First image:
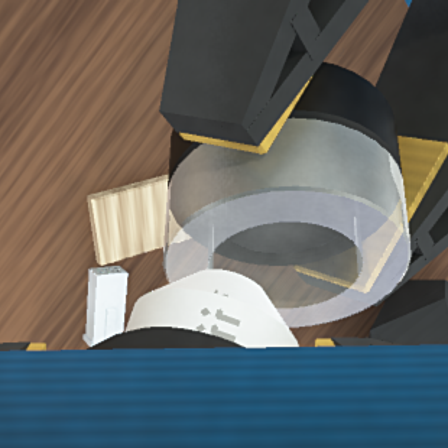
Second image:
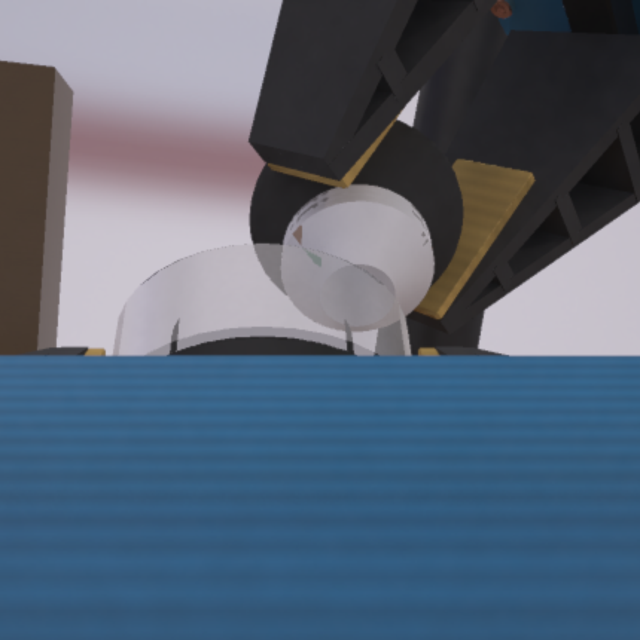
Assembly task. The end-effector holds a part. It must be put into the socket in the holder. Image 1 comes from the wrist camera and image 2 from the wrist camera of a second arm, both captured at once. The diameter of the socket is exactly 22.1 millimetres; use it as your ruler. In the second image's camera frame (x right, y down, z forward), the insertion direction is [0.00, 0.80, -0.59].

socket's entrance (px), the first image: (284, 269)
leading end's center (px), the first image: (228, 291)
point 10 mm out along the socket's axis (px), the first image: (285, 329)
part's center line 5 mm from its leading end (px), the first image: (217, 325)
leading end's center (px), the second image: (357, 296)
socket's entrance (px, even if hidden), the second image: (261, 346)
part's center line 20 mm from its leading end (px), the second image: (354, 223)
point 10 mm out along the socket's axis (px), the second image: (261, 286)
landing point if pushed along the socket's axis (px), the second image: (363, 356)
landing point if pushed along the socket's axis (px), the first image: (229, 226)
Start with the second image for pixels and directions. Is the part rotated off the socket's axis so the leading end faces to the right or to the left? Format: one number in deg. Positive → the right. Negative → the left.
-3.1
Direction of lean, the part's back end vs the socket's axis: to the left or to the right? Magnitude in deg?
3.1° right
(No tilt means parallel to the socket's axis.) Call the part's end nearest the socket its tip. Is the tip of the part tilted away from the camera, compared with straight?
No
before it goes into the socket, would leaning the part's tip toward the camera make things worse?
yes
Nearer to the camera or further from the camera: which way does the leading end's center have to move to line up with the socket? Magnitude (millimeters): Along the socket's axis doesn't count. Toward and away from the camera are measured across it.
3.1 mm nearer
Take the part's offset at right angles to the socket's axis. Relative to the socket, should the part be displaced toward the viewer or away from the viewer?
Toward the viewer
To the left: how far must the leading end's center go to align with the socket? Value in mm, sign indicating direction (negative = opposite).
12.5
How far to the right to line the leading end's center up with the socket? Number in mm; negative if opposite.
-12.5
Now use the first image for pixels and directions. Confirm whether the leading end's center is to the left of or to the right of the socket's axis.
left
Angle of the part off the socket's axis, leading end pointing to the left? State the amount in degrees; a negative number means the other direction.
-14.2
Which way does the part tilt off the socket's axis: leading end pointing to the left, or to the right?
right
